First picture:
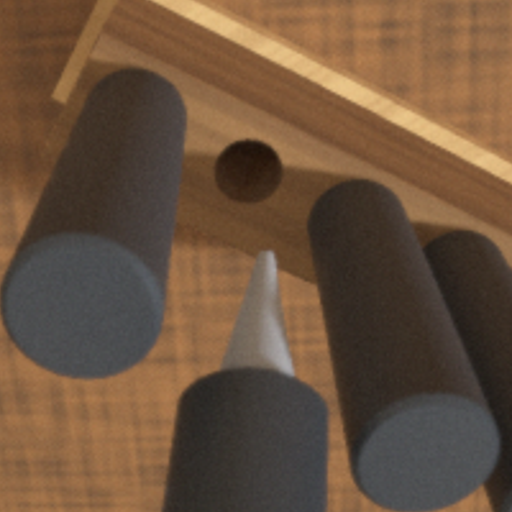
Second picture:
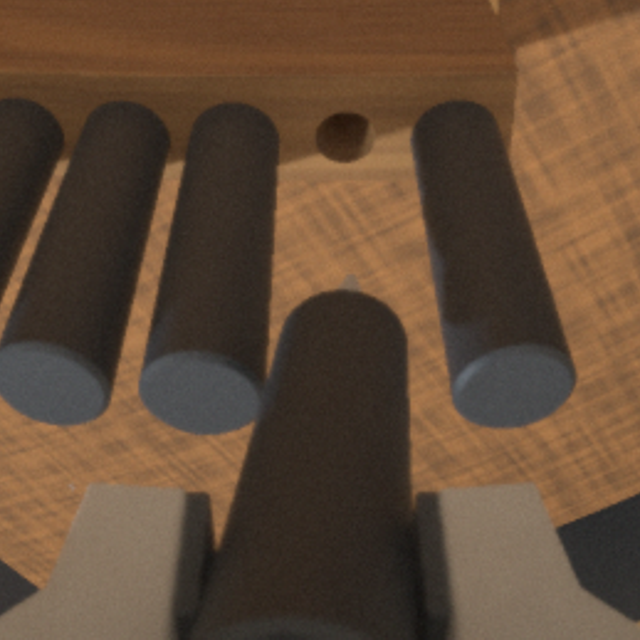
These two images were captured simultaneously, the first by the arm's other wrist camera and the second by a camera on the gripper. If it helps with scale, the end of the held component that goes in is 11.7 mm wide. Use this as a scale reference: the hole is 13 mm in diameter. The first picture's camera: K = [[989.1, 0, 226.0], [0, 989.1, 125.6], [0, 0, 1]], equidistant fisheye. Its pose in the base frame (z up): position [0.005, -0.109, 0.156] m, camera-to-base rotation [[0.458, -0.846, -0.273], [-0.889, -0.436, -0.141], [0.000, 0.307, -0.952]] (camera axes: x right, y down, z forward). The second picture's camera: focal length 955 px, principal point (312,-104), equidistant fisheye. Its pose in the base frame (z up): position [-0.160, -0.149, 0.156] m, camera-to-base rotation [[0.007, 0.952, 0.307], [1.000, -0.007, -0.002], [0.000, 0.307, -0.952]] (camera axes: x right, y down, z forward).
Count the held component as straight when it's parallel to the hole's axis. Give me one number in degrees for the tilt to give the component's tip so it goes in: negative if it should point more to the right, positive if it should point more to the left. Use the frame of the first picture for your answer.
+6.4°
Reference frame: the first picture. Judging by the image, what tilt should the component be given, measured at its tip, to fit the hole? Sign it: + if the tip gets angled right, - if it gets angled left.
-6.4°
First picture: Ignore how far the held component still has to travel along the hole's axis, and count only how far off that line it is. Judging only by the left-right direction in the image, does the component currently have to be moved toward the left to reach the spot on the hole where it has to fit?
Yes
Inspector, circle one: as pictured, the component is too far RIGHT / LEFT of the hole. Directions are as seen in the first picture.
Right
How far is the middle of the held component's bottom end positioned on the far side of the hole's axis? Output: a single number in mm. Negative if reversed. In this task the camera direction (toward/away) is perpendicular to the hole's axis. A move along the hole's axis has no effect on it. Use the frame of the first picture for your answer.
-3
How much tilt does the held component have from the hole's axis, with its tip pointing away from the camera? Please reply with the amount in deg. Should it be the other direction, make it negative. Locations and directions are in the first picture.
-19.2
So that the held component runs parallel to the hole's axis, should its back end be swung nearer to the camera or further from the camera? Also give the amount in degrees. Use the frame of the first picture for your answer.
19.2° nearer
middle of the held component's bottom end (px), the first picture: (265,256)
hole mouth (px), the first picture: (248,171)
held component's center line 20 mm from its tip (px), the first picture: (257,362)
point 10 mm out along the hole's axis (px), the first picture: (249,191)
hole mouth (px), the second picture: (345,137)
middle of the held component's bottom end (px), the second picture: (351,280)
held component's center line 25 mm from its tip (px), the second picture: (344,337)
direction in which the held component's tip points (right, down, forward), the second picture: [0.08, 0.03, 1.00]
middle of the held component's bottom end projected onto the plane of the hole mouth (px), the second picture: (344,150)
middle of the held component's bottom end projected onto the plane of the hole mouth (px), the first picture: (257,157)
